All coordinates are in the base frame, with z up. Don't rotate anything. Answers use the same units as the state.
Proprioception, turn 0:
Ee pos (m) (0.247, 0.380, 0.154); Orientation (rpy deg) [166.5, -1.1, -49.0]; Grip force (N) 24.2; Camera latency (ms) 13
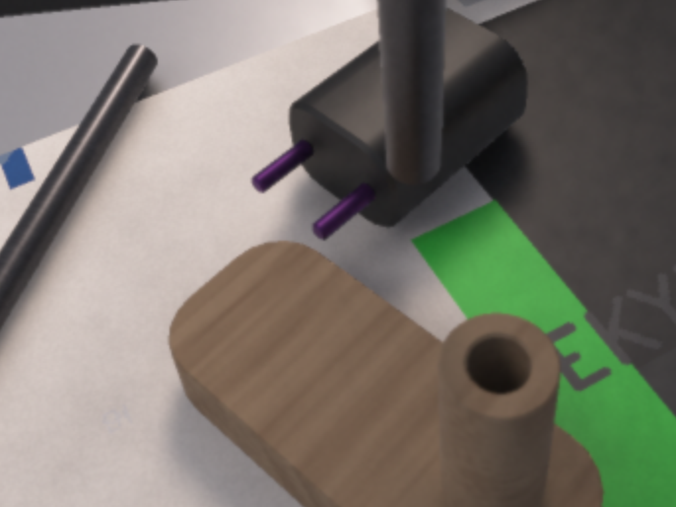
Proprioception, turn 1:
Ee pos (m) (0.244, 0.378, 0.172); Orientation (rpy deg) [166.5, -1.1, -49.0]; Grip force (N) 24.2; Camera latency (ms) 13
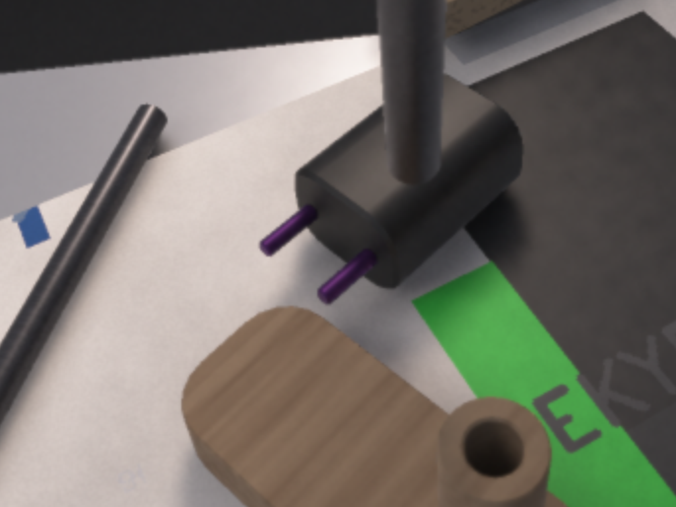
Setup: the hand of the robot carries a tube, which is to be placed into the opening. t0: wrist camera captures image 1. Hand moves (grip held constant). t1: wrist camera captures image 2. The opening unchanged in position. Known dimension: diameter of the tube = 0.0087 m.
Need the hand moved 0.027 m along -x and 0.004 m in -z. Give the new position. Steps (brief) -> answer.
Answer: Now at (0.244, 0.378, 0.172)
Move by (-0.027, 0.000, -0.004)
x: 0.244 - 0.027 = 0.217
y: 0.378 + 0.000 = 0.378
z: 0.172 - 0.004 = 0.168
Answer: (0.217, 0.378, 0.168)
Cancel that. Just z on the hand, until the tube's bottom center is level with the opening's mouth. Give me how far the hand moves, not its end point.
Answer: (0.000, 0.000, -0.025)
